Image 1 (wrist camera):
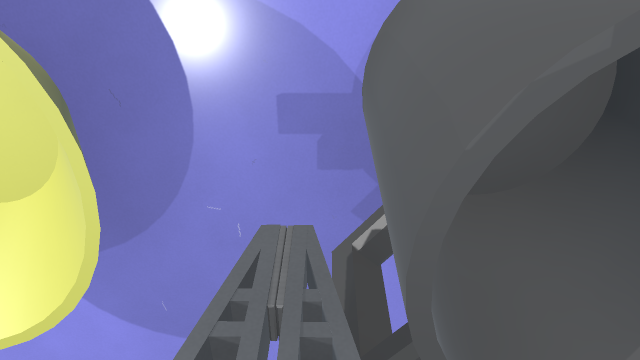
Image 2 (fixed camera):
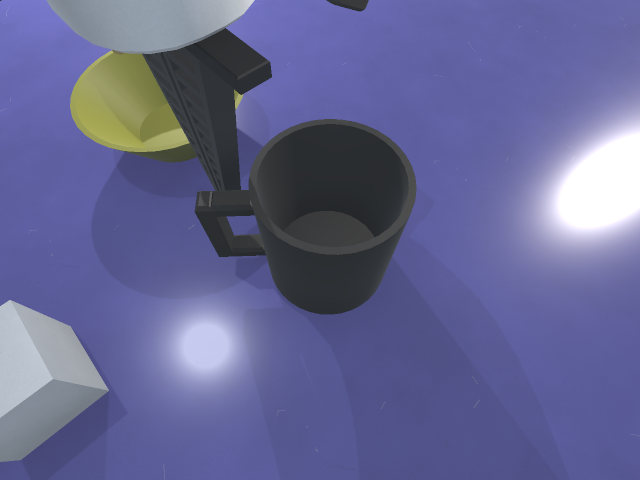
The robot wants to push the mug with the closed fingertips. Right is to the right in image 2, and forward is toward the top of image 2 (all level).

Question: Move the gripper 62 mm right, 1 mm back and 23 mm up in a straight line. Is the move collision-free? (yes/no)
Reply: no
